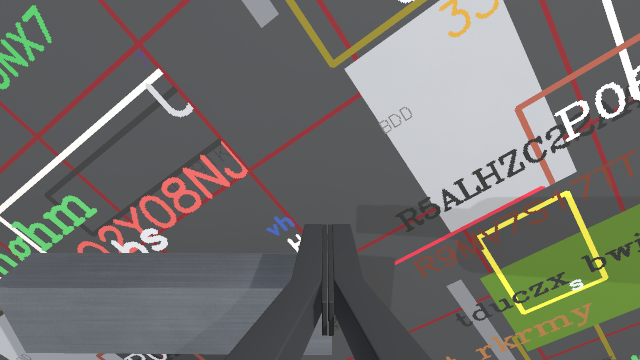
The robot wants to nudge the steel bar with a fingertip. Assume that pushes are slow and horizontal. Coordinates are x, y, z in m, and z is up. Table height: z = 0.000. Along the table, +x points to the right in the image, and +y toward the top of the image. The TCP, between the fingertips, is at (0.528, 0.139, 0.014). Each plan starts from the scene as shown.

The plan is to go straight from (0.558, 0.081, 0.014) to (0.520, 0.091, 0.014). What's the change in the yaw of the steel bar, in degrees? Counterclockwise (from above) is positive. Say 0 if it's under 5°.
0

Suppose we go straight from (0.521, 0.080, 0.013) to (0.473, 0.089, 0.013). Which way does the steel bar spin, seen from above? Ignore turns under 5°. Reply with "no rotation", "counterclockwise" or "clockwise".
no rotation

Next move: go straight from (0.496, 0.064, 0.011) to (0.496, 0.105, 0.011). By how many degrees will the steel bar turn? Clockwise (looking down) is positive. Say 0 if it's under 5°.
-19

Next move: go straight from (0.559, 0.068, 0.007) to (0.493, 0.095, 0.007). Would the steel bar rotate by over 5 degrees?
Yes

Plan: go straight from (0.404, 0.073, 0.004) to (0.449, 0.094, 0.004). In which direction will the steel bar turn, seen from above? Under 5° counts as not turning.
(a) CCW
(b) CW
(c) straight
b

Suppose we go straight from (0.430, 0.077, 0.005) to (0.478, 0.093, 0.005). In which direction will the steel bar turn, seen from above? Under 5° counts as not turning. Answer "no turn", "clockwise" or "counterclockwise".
no turn
